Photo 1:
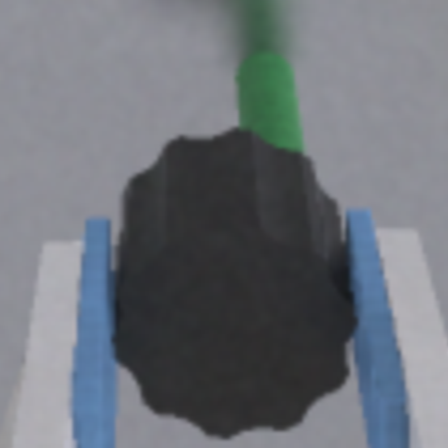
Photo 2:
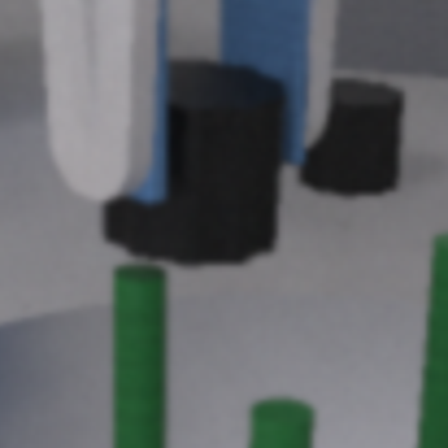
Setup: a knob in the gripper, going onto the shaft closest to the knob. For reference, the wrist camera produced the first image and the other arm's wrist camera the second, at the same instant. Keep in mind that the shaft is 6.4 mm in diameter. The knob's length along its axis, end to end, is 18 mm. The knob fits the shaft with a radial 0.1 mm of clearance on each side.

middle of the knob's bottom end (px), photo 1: [227, 227]
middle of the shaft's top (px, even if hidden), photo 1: [281, 231]
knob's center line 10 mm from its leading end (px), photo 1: [231, 284]
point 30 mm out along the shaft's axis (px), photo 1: [304, 431]
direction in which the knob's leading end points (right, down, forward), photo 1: [0.08, -0.30, 0.95]
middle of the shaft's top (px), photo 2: [140, 272]
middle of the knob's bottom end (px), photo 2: [190, 235]
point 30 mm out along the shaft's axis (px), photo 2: [140, 6]
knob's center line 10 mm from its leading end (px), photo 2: [194, 151]
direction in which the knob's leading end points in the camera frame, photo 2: [-0.09, 0.86, 0.50]
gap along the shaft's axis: 4.1 mm
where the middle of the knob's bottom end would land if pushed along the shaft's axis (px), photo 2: [190, 269]
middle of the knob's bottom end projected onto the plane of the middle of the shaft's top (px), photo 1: [226, 204]
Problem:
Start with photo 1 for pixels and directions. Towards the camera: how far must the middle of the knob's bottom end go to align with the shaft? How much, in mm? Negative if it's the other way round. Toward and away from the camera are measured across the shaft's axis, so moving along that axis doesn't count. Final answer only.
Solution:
-3.3
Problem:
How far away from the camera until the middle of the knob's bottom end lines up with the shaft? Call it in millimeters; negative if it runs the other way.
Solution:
3.3
